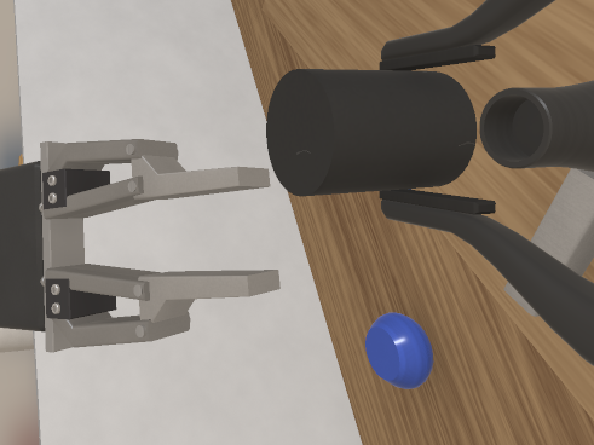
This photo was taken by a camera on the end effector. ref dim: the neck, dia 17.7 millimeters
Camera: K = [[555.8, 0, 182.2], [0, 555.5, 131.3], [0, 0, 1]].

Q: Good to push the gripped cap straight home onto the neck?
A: Yes. It's lined up and straight, so slide it straight on.
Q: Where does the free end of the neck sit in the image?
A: (512, 128)
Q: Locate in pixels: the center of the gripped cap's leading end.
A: (429, 129)
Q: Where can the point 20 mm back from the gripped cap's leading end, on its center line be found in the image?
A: (347, 131)
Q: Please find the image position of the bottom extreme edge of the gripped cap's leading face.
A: (431, 186)
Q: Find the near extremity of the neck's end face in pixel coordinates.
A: (551, 127)
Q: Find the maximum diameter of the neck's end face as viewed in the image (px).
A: 81
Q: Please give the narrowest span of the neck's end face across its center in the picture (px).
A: 72
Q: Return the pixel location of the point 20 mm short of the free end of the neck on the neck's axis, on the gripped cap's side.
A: (440, 130)
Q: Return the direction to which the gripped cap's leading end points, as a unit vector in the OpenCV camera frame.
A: [0.94, -0.02, 0.34]
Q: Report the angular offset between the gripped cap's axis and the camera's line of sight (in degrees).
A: 46
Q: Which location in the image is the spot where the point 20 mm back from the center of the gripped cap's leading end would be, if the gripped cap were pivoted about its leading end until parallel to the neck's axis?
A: (347, 131)
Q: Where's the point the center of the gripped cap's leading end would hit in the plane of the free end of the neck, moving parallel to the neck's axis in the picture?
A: (512, 127)
